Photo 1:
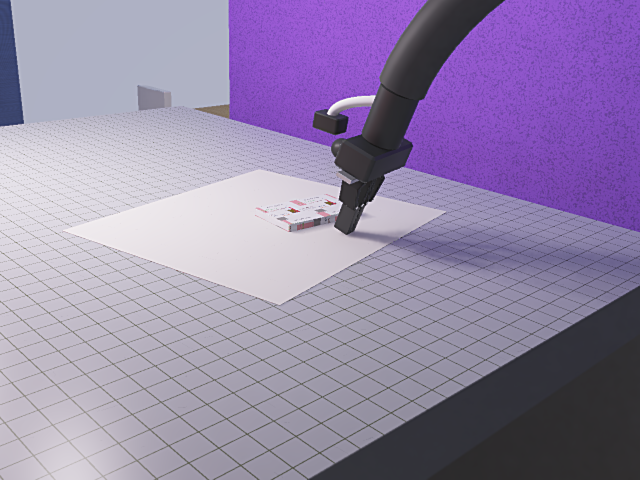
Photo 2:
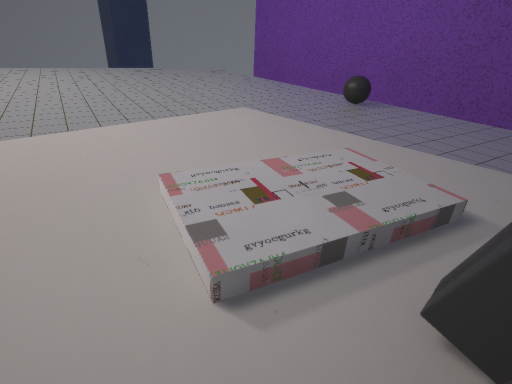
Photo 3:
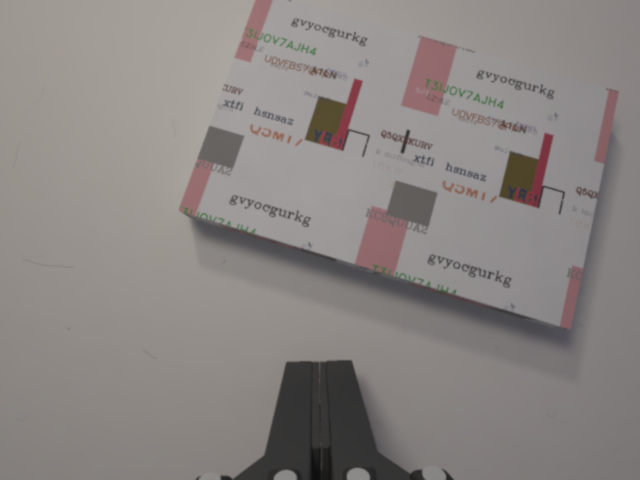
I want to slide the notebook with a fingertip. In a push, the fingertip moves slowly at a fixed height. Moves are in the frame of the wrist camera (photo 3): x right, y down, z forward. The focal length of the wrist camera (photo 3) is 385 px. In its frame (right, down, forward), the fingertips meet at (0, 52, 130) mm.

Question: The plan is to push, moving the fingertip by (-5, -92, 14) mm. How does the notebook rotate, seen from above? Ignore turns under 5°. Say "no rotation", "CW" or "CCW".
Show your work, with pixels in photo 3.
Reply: The push goes from (319, 392) to (306, 130).
In photo 3, it goes mostly up.
The center of mass is at (401, 155).
The push's line passes left of the center of mass.
Pushing up, left of the center of mass, turns it clockwise.
Answer: CW

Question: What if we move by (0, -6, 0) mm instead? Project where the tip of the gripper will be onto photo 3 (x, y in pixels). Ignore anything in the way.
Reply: (319, 375)
